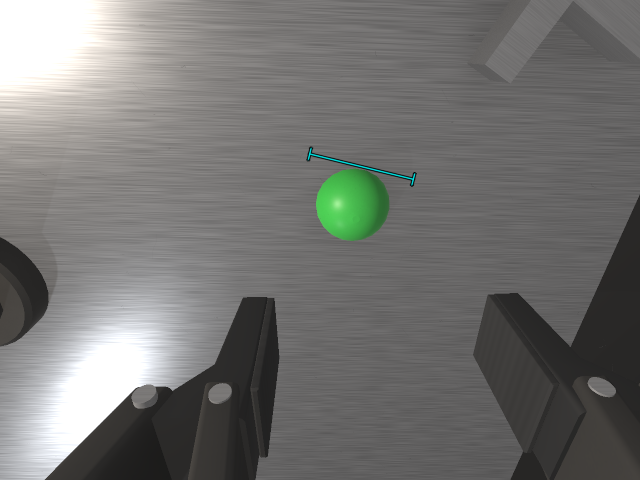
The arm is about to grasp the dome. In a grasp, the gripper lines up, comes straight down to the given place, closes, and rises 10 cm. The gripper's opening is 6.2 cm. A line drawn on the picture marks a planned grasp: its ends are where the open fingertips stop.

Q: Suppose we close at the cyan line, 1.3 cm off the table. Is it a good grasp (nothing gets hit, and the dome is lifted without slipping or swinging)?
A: No.

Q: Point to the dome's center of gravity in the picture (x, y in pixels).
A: (353, 209)
